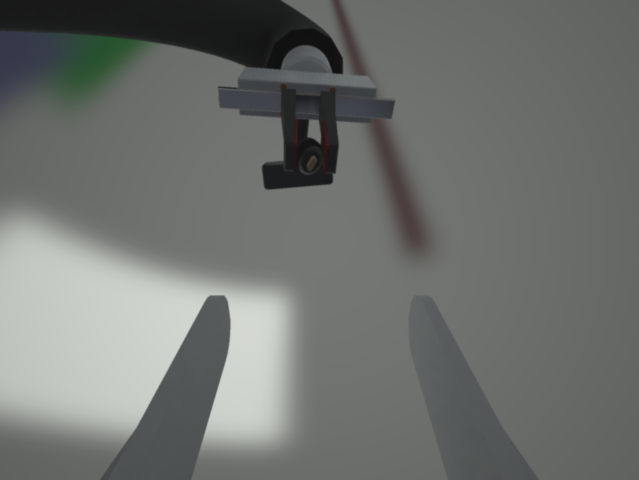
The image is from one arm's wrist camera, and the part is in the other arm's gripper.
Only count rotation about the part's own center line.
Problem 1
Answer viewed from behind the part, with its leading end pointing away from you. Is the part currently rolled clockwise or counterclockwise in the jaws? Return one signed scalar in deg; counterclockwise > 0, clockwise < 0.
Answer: 28
